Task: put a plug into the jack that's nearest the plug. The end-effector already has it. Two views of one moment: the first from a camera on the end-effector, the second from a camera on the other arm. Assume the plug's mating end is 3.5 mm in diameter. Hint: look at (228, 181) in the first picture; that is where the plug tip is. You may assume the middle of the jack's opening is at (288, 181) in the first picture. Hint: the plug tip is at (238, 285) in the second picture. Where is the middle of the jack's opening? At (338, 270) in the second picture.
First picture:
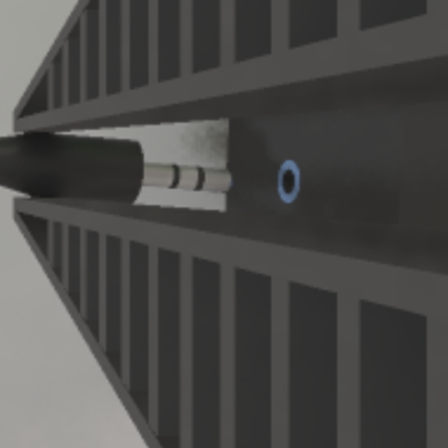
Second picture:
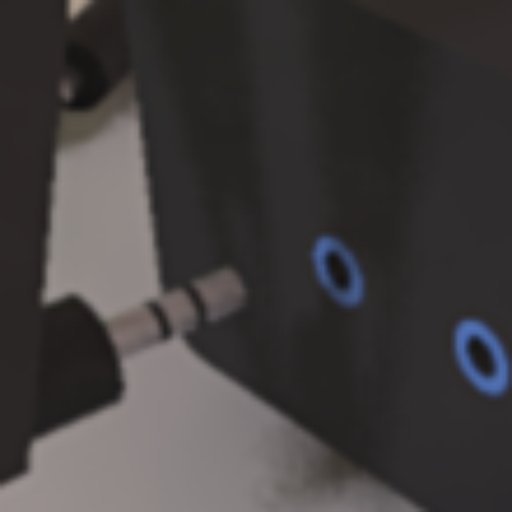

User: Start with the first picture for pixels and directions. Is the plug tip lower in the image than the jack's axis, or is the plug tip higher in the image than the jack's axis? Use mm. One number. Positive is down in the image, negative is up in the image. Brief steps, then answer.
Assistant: Tip at (228, 181), jack at (288, 181)
Gap along the axis ≈ 10.3 mm
Pushed straight in, it lands at (300, 183)
Its miss has a component of 1.9 px down in the image
Scale that way ≈ 6.82 px/mm
Offset = 1.9 / 6.82 = 0.3 mm
=> 0.3
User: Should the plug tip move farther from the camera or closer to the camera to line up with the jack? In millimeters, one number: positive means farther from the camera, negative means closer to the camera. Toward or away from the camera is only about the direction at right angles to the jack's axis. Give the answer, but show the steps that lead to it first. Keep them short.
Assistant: The first picture: tip at (228, 181), jack at (288, 181)
The second picture: tip at (238, 285), jack at (338, 270)
Let g be the gap along the axis, d the offset away from the first picture's camera, and s the offset downward in the first picture
s ≈ 0.3 mm
In the first picture it looks 7.7 mm out along the axis: 0.89 g + 0.46 d = 7.7
In the second picture it looks -2.4 mm across the axis (down is positive): 0.81 d + 0.58 s = -2.4
Solving: g = 10.3 mm, d = -3.2 mm
=> 3.2
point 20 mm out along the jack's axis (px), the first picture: (153, 176)
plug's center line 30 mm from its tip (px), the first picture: (21, 163)
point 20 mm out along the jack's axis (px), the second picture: (145, 362)
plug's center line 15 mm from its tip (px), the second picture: (81, 354)
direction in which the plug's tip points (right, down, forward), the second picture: [0.82, -0.38, 0.42]
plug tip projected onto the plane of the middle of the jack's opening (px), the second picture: (337, 239)
